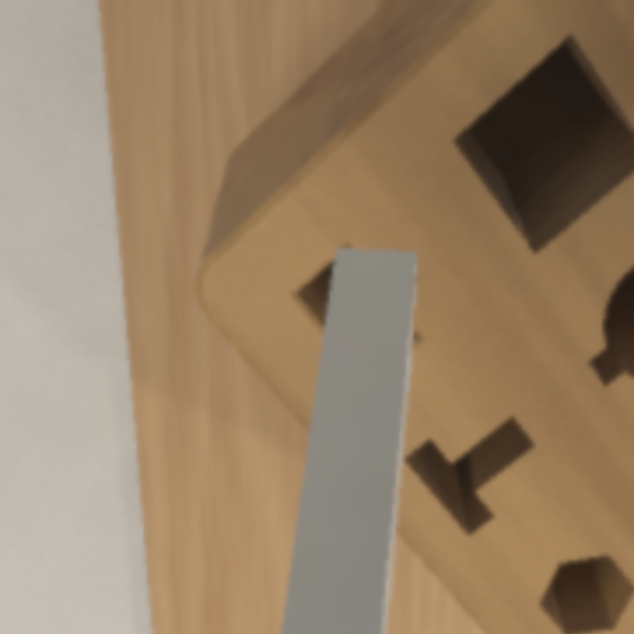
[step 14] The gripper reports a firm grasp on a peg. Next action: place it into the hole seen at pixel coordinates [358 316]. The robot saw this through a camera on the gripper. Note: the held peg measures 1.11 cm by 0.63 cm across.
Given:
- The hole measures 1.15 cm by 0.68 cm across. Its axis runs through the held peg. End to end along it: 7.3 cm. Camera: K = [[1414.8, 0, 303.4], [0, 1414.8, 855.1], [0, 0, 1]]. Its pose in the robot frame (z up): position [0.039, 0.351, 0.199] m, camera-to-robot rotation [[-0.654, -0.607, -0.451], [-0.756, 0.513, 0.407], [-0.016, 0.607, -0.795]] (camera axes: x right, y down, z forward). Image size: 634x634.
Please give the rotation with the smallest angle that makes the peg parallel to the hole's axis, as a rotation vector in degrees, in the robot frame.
[17, 12, 0]
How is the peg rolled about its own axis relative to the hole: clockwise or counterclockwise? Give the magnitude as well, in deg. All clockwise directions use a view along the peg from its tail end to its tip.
41 degrees clockwise
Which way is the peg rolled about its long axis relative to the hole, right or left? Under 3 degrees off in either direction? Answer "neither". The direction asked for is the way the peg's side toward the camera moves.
right
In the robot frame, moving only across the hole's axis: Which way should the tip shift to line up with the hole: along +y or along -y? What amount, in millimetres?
6.4 mm +y
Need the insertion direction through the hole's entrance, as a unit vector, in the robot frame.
[0.00, 0.00, -1.00]
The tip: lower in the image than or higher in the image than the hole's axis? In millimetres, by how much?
9.0 mm higher
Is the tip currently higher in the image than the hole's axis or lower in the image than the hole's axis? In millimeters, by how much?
9.0 mm higher
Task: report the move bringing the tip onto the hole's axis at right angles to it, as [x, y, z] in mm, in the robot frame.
[-6.4, 6.4, 0.0]
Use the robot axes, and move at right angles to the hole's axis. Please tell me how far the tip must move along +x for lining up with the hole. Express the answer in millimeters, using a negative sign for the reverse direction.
-6.4
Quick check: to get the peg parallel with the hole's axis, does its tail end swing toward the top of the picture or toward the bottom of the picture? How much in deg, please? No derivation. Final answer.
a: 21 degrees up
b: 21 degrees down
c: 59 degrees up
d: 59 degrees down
a
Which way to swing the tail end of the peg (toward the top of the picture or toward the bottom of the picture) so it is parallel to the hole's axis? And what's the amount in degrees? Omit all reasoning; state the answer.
21 degrees up
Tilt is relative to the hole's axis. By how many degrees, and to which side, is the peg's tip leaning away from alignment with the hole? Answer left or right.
5 degrees, right
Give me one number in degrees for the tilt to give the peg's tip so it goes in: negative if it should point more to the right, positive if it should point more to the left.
+5°
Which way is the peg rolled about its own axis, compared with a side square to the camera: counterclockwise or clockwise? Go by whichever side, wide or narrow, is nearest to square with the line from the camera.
counterclockwise
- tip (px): (375, 311)
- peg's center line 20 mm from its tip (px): (354, 486)
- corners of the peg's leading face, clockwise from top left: (336, 248), (417, 252), (411, 369), (336, 365)
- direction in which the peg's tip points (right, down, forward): [0.10, -0.85, 0.52]
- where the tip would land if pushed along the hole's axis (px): (367, 221)
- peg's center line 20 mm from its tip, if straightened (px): (381, 397)
